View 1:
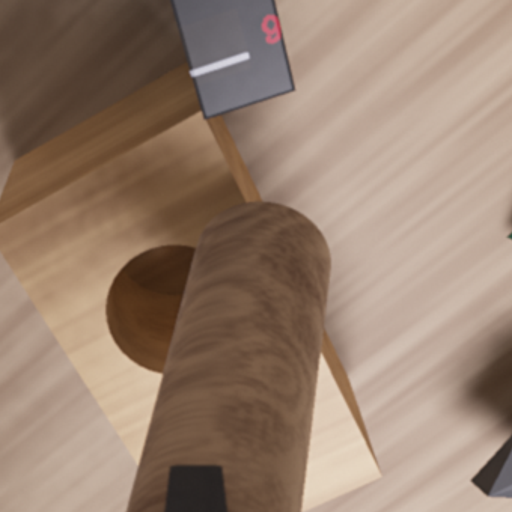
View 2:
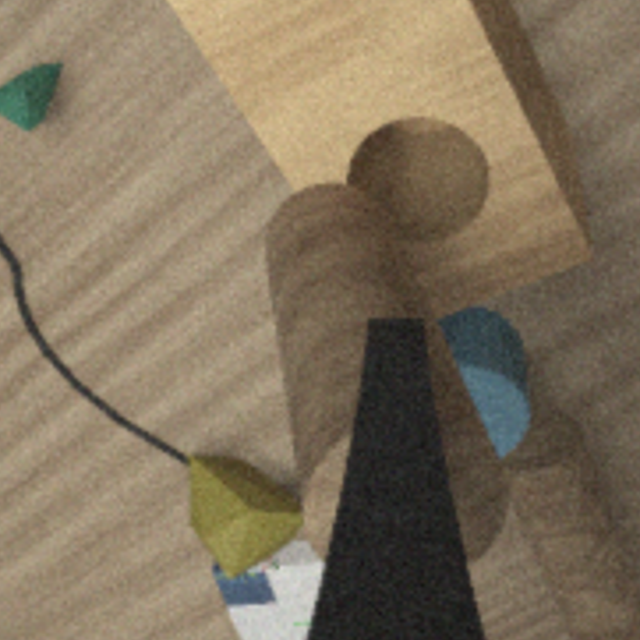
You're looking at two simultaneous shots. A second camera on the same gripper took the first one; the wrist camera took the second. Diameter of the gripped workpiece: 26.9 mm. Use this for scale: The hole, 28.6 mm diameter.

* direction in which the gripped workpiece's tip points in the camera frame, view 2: [-0.15, -0.47, 0.87]
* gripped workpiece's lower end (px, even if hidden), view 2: [330, 244]
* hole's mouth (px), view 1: [174, 312]
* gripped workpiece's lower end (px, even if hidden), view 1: [263, 258]

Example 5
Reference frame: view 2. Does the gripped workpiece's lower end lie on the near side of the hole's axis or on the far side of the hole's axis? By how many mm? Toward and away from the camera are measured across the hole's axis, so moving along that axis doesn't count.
14.0 mm to the far side

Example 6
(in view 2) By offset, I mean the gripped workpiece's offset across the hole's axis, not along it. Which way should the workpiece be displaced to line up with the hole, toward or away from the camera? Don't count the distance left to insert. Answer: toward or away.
toward
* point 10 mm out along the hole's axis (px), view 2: [417, 209]

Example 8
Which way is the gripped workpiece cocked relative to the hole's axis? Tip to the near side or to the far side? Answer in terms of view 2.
far side

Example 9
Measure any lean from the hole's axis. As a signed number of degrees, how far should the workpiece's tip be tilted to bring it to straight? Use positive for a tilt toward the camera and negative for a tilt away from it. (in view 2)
+15°

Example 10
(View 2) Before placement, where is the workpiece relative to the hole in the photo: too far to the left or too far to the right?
It's too far to the left.

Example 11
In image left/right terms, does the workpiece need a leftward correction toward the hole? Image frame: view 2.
No
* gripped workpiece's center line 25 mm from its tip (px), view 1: [248, 336]
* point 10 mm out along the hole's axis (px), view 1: [175, 331]
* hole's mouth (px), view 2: [418, 182]

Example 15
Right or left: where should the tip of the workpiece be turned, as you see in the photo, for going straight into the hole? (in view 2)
right
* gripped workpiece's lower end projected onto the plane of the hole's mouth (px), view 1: [262, 252]
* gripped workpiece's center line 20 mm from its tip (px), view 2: [340, 280]
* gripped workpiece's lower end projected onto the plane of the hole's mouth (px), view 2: [331, 233]

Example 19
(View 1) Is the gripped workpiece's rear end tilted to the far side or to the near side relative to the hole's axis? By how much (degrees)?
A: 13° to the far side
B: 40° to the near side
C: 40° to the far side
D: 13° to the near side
A
